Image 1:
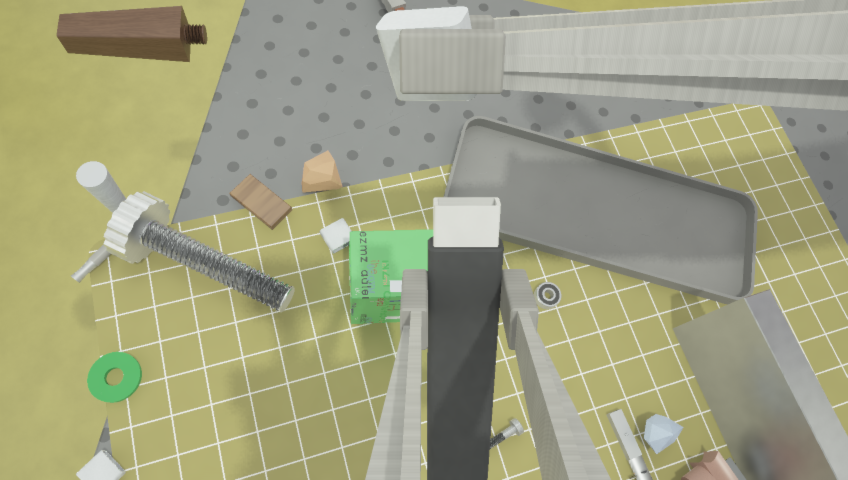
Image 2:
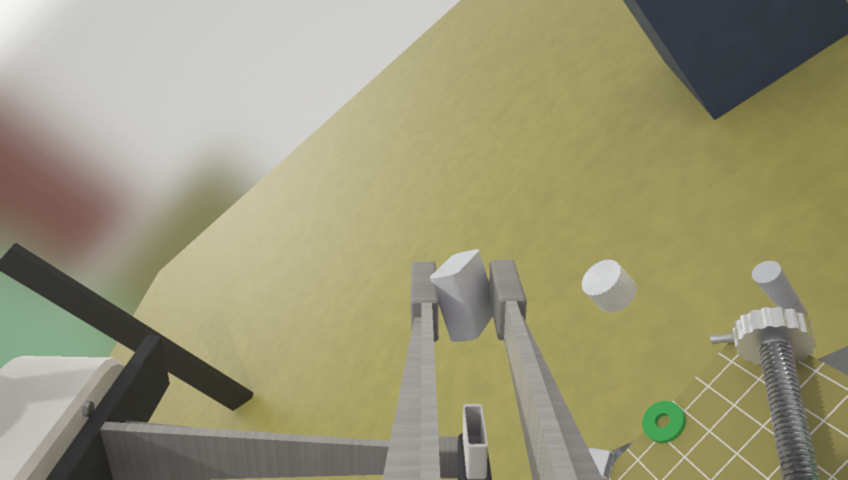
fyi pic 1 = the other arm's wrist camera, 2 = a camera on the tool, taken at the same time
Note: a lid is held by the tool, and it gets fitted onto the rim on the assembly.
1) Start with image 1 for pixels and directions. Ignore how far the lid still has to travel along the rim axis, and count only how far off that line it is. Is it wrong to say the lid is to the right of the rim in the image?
Yes

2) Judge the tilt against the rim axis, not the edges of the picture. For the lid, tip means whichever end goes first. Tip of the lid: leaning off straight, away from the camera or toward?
Away

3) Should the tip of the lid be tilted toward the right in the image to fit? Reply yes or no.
no

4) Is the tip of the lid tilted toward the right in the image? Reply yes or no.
yes

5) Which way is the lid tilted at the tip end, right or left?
Right

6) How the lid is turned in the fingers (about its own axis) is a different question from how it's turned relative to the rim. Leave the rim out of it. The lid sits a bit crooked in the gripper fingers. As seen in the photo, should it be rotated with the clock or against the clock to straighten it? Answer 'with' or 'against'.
against

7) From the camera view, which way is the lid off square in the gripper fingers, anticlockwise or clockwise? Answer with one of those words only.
clockwise

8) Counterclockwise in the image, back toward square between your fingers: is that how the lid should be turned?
Yes

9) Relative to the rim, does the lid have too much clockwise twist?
Yes.
